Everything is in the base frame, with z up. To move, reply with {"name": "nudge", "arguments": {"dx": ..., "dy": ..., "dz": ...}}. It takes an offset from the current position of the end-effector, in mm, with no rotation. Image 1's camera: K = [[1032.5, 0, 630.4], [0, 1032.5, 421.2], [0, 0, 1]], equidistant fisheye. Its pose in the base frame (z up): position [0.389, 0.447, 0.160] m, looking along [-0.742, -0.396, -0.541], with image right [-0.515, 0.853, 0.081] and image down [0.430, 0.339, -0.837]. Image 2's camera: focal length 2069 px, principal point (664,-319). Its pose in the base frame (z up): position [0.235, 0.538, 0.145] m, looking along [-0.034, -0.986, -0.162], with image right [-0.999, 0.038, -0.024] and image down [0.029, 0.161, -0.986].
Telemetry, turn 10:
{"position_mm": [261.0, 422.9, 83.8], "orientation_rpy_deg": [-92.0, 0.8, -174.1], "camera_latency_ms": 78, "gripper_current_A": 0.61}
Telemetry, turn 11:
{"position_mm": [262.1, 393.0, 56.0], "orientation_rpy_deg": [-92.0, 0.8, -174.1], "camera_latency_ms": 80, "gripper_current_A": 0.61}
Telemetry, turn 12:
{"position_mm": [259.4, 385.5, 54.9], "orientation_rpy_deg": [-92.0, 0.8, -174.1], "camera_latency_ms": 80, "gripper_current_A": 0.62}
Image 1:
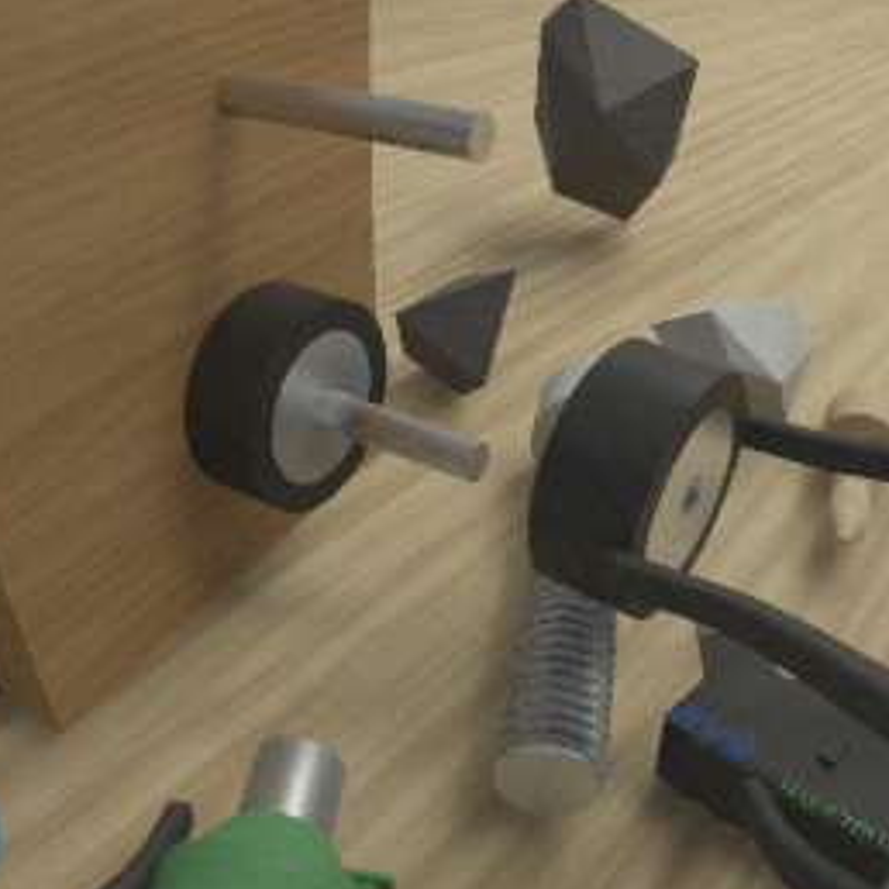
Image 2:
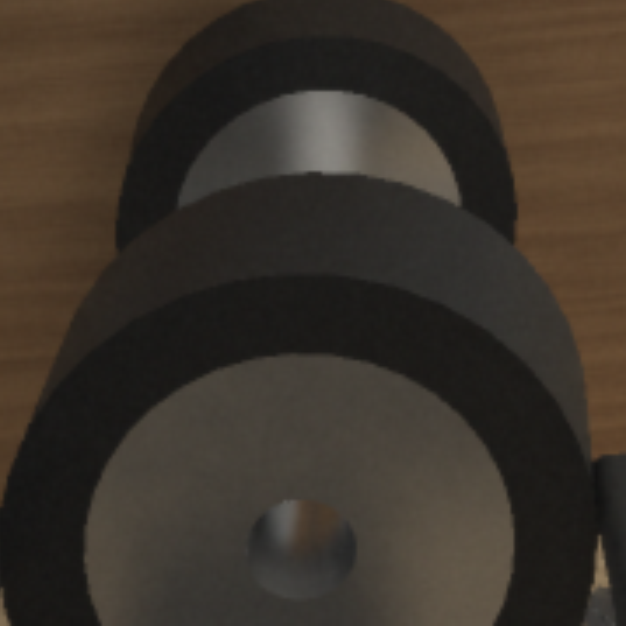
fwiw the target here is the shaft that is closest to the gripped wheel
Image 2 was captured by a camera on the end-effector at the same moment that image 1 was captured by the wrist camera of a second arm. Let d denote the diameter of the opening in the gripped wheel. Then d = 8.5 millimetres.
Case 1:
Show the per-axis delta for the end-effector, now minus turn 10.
[-1.6, -37.4, -28.9]
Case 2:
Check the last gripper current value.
0.62 A
